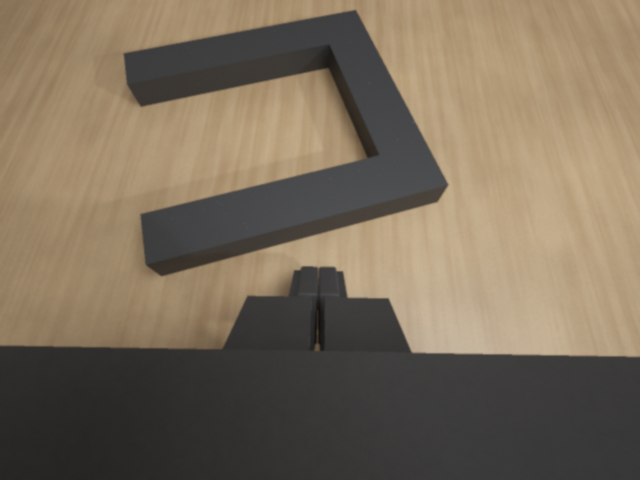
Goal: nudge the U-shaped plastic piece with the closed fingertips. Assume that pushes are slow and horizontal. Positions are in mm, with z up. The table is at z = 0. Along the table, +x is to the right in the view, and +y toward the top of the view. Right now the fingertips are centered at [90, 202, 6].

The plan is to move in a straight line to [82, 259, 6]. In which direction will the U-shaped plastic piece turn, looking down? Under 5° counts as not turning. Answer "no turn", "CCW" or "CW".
no turn
